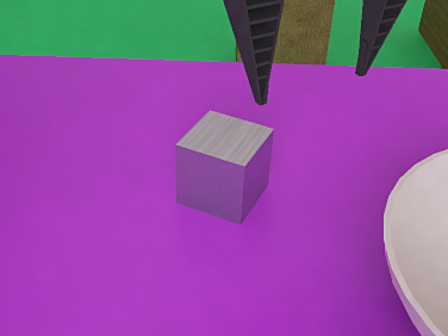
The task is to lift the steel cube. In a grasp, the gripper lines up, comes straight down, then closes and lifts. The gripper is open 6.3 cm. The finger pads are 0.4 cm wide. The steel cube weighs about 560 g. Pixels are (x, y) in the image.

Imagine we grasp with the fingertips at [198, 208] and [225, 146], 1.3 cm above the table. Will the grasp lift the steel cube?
Yes
